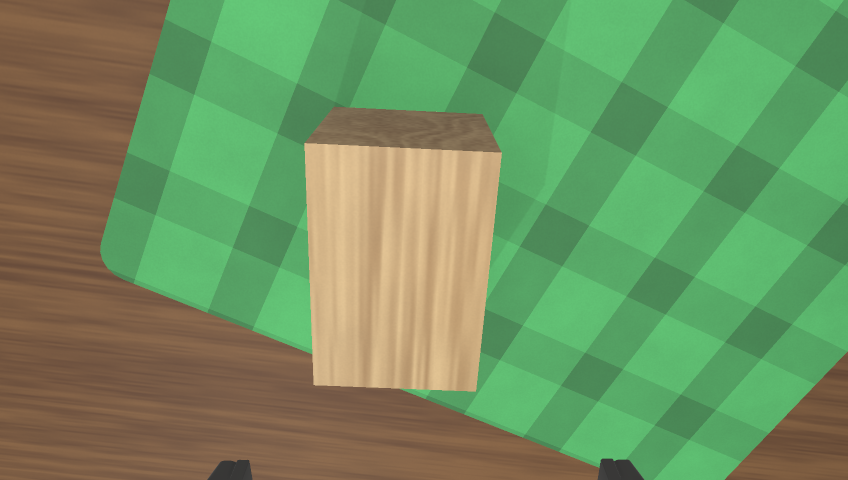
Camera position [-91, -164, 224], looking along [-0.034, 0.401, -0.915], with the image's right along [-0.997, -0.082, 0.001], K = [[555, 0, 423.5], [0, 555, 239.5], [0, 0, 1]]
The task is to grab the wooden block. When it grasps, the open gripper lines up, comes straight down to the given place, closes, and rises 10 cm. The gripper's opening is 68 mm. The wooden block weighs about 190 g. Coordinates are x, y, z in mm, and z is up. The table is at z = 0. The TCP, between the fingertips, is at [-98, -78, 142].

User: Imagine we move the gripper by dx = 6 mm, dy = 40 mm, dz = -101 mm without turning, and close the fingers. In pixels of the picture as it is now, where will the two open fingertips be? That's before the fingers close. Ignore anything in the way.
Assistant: [313, 346] and [487, 346]

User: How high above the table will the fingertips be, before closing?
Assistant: 42 mm

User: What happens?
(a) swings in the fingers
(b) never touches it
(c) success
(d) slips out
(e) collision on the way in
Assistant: c

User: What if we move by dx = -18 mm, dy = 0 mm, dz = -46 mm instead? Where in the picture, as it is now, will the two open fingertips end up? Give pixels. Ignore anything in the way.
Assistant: [365, 348] and [613, 347]

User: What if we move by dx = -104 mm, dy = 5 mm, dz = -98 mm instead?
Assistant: [612, 293] and [797, 292]
